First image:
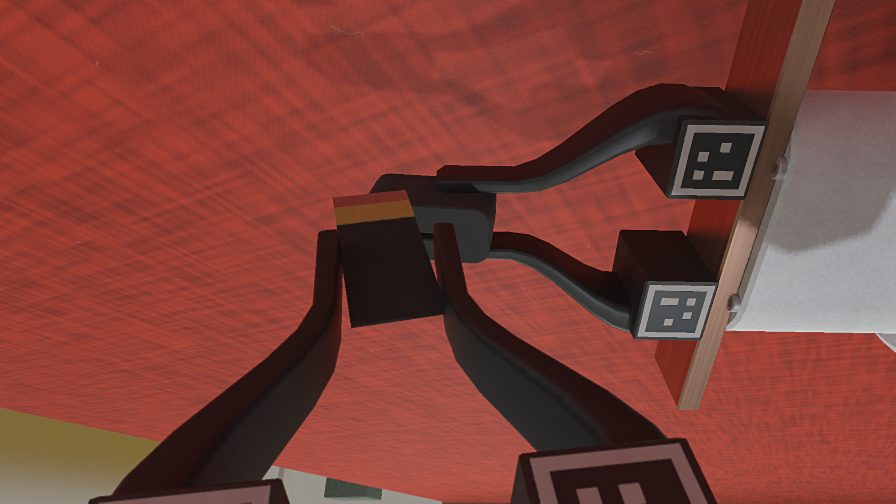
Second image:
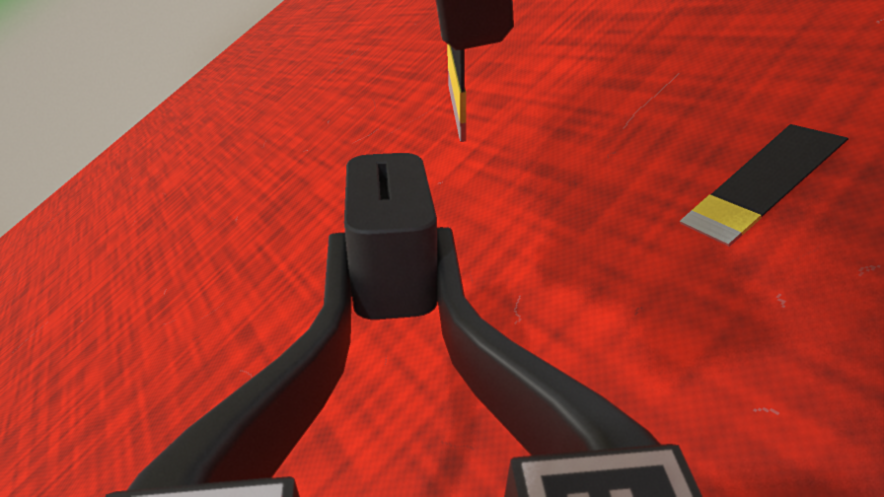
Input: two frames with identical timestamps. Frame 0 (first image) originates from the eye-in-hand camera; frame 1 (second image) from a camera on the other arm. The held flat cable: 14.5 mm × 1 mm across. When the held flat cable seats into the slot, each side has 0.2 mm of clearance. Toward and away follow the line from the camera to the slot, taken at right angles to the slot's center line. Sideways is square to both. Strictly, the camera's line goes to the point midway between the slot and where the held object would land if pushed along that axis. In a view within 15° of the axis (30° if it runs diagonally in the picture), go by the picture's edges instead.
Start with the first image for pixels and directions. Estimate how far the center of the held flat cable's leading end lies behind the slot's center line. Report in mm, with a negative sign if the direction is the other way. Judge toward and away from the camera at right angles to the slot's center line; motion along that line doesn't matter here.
-9.4
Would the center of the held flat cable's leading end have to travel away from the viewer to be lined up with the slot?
Yes
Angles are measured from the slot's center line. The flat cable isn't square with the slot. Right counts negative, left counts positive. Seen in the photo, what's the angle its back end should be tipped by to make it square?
21°
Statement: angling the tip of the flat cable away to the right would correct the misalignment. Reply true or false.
true
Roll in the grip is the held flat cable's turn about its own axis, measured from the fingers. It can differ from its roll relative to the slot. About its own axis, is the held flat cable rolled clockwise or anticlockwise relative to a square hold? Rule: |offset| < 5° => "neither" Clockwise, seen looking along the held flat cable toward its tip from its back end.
neither
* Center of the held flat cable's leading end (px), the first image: [369, 195]
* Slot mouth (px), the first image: [410, 235]
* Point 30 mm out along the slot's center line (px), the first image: [376, 316]
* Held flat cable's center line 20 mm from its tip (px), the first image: [383, 252]
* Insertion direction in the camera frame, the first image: [0.15, -0.51, 0.85]
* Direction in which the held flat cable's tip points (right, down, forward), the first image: [-0.22, -0.57, 0.79]
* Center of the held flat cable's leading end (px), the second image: [457, 113]
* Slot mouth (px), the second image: [383, 179]
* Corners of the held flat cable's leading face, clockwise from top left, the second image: [448, 86], [454, 86], [466, 141], [460, 142]
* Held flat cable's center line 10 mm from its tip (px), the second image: [456, 63]
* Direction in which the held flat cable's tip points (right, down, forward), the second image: [0.04, 0.59, 0.81]
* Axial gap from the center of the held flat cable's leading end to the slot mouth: 9.0 mm
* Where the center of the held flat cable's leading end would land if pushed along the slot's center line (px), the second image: [456, 161]
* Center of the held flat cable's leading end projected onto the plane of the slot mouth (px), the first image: [380, 177]
